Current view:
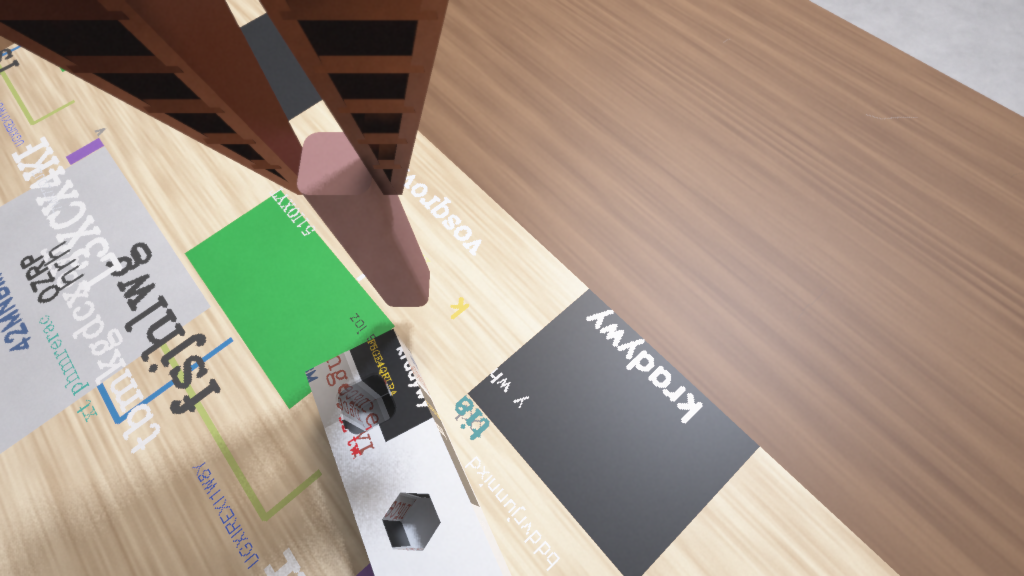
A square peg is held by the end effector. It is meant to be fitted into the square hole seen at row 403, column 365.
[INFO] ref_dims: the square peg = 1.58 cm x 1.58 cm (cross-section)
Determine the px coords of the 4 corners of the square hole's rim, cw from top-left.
(334, 393), (379, 370), (397, 413), (350, 438)
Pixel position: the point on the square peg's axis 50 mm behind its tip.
(371, 223)
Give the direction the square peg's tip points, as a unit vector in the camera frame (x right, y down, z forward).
[0.00, 0.33, 0.94]
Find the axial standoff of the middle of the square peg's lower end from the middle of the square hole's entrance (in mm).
4.2 mm
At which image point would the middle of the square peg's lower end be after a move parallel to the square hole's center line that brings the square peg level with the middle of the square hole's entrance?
(410, 290)
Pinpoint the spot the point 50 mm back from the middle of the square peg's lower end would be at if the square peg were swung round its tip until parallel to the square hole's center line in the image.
(362, 206)
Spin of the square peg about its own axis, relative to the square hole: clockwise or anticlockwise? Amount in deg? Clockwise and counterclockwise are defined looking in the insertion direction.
Clockwise, 28°
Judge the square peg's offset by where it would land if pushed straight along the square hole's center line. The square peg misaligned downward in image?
No
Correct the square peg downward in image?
Yes
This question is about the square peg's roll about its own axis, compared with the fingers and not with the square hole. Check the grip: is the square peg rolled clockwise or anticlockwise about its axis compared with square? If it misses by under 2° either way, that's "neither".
neither
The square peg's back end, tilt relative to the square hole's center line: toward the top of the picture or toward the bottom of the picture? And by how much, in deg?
Down, 6°
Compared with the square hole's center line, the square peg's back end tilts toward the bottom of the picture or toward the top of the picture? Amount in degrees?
Down, 6°
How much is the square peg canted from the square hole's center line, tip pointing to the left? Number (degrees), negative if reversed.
4
